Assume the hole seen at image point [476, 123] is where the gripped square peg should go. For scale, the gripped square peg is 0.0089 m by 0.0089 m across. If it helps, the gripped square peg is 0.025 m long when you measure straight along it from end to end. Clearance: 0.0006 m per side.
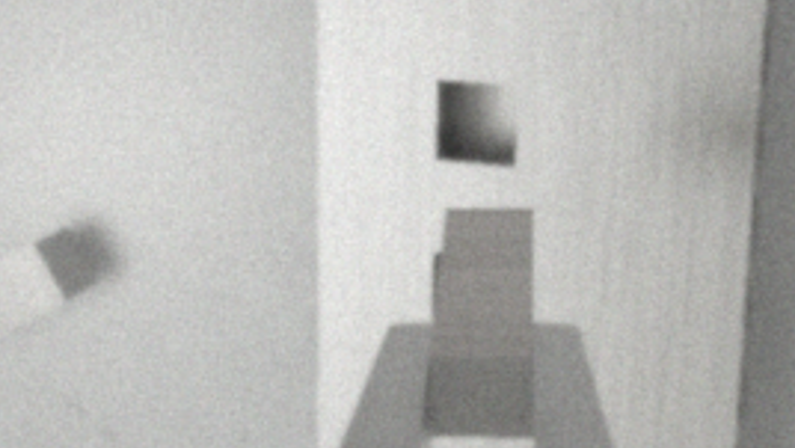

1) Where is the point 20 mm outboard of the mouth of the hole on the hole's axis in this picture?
[429, 161]
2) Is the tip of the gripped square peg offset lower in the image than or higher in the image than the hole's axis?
lower
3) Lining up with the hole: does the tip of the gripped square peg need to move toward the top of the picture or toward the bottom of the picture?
up
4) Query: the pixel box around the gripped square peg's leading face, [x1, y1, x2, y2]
[445, 207, 534, 282]
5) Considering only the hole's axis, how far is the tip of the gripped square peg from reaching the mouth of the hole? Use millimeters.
27 mm
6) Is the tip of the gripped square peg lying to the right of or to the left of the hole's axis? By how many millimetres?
8 mm right
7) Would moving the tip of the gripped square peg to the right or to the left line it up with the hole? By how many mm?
8 mm left
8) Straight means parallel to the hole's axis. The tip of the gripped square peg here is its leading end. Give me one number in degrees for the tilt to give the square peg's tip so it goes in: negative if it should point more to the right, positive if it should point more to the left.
-12°
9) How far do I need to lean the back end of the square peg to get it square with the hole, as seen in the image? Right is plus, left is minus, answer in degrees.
-12°
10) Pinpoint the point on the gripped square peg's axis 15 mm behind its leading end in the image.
[485, 331]
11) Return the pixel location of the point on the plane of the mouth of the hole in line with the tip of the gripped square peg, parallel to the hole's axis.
[544, 181]
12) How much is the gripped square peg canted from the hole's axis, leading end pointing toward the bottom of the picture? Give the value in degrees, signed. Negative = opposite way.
-15
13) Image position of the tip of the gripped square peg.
[490, 245]
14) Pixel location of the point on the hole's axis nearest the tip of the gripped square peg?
[410, 177]
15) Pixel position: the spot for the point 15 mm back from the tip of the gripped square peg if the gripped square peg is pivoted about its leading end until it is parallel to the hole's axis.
[451, 291]
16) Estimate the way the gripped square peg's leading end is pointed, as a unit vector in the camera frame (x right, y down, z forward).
[-0.01, -0.46, 0.89]
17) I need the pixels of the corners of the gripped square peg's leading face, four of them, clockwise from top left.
[445, 207], [534, 207], [533, 282], [447, 281]
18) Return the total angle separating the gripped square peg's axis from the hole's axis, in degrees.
19
